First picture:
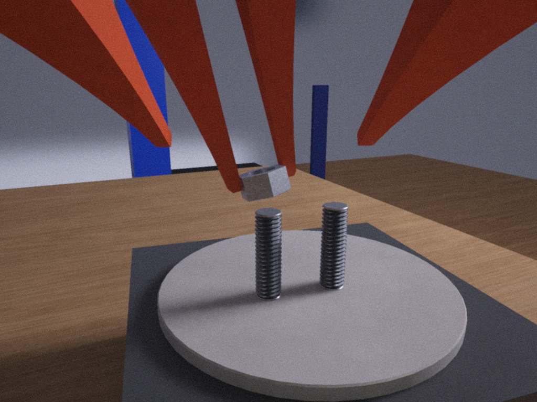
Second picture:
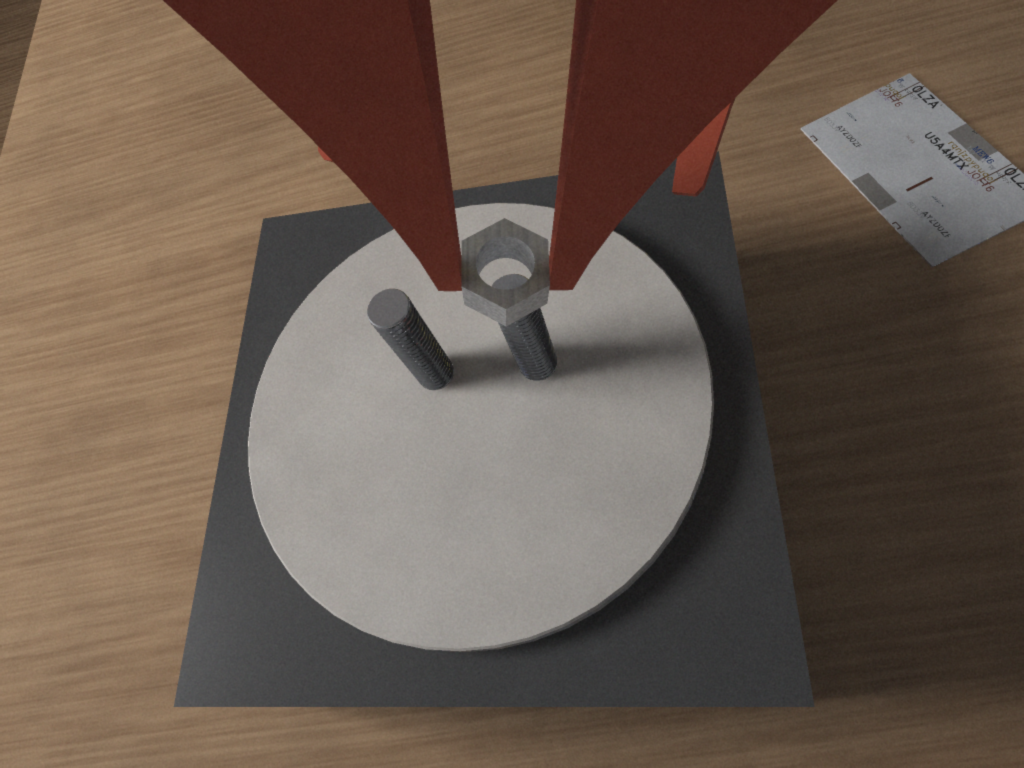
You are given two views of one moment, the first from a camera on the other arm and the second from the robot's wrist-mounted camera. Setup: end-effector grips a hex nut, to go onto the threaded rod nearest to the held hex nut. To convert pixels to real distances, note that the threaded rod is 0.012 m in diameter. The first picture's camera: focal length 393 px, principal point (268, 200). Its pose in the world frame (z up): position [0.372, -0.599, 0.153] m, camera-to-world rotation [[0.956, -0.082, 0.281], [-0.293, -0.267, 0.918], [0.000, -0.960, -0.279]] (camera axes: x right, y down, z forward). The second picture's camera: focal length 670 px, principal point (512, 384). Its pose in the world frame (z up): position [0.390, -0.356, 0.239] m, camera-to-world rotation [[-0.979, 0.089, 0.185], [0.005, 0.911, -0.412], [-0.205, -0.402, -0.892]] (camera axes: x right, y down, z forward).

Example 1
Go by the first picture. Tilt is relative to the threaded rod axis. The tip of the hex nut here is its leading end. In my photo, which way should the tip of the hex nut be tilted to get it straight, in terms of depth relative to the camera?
Away from the camera

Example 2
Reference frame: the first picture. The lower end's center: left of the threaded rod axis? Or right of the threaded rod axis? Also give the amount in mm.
Left, 0.9 mm

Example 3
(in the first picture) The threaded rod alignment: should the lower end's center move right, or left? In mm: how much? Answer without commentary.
Right, 0.9 mm

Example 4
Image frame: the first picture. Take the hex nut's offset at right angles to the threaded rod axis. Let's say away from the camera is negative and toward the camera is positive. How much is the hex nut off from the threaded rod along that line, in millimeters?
-1.6 mm

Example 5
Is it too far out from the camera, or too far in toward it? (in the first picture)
Too far out from the camera, 1.6 mm.

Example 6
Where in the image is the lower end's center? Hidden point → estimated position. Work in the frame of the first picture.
(266, 193)

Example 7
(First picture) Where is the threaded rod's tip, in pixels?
(268, 211)

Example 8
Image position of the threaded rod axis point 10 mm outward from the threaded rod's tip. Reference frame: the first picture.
(268, 189)

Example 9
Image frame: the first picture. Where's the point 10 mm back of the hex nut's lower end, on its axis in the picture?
(260, 171)

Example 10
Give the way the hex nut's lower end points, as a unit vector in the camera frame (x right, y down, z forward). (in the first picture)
[0.24, 0.95, 0.21]

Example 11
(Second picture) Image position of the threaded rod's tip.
(510, 292)

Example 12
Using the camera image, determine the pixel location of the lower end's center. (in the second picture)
(505, 282)

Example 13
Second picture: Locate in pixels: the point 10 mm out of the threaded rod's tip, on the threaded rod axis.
(501, 270)

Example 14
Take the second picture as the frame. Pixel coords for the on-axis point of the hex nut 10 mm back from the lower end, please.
(505, 263)

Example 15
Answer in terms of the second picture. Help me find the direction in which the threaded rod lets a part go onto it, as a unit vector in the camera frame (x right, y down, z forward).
[0.20, 0.40, 0.89]

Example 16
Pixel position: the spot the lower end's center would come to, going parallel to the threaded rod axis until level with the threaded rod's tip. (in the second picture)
(512, 299)

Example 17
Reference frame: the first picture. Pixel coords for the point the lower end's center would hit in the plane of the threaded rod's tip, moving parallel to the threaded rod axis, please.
(266, 210)

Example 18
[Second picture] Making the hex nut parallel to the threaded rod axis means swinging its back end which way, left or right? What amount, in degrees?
Left, 9°

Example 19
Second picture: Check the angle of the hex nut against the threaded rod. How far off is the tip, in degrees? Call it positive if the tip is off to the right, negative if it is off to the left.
-9°
